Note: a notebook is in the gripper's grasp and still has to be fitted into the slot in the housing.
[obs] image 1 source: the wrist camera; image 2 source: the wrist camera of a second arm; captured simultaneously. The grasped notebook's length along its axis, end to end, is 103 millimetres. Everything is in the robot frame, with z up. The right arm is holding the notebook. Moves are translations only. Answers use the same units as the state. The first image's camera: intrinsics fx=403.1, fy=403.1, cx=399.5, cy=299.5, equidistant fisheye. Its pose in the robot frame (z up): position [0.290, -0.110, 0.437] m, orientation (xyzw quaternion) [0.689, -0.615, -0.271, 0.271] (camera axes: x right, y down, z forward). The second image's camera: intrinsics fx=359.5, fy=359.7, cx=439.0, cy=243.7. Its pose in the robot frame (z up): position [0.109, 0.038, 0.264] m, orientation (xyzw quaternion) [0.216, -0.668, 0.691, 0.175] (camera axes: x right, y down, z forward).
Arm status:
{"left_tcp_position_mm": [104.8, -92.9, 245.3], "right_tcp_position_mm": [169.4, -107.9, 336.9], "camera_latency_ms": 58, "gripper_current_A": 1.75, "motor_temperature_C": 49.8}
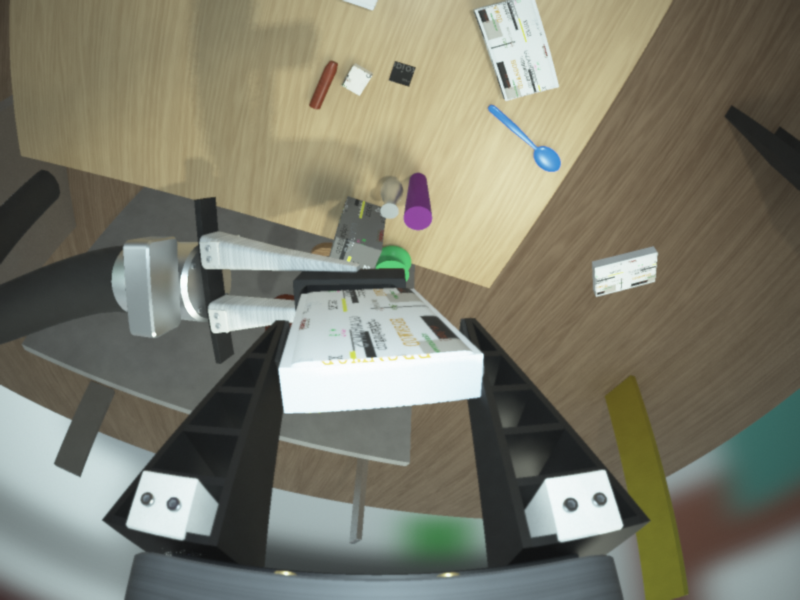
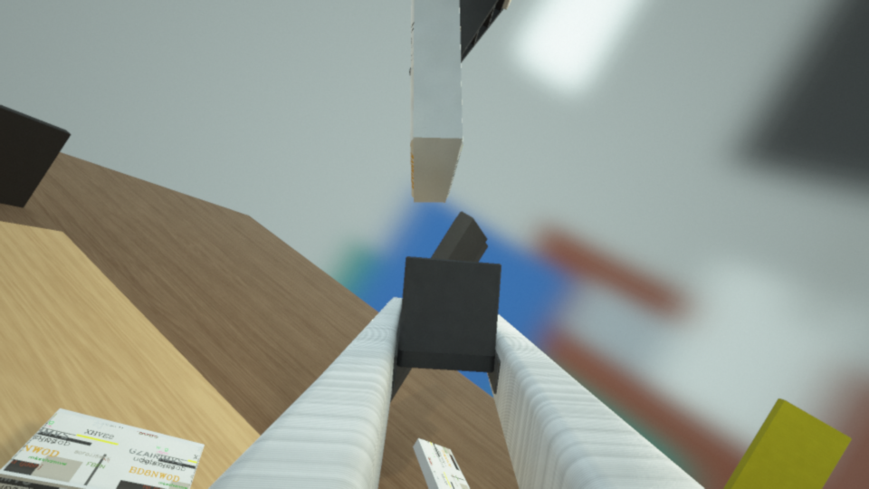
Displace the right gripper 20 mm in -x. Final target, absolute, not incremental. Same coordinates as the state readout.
[149.4, -107.9, 336.9]
